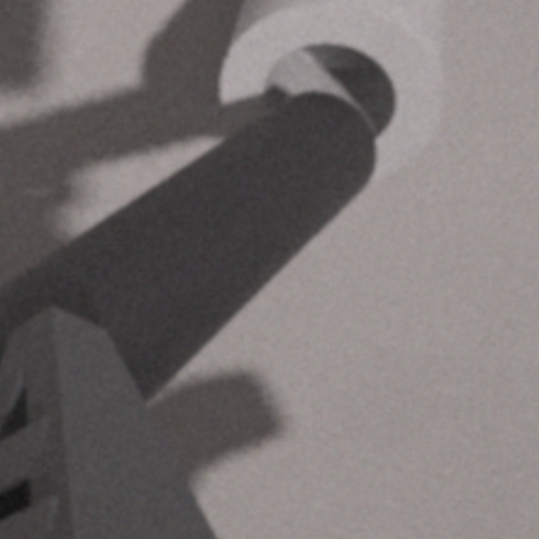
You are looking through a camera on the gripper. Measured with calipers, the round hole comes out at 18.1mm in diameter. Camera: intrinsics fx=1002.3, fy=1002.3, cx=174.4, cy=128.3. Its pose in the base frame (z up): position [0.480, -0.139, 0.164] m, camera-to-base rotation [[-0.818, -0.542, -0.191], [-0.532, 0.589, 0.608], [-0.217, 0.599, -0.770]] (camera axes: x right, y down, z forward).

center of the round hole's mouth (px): x=328, y=99
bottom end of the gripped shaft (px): x=320, y=147
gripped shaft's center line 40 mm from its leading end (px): x=162, y=275
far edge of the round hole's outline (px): x=319, y=150
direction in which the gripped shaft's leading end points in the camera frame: [0.49, -0.29, 0.82]
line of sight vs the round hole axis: 36 degrees
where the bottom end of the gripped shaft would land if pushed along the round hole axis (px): x=328, y=100
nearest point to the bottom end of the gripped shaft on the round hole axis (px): x=320, y=146
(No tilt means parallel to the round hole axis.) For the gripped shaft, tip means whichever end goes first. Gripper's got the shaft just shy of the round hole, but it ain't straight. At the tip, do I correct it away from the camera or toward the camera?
Toward
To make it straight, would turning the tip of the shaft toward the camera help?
Yes
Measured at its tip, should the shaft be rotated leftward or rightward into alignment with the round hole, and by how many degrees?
Leftward, 18°
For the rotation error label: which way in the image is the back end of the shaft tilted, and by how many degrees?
Left, 18°
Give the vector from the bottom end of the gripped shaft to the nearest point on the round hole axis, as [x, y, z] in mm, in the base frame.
[0.0, -0.2, 0.0]
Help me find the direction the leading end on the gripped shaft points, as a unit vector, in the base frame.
[-0.40, 0.07, -0.91]
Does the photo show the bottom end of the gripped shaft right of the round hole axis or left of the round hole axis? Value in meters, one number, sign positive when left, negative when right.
0.0000
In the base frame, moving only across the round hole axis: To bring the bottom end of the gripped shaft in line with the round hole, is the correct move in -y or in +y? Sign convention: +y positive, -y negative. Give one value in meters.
-0.0002
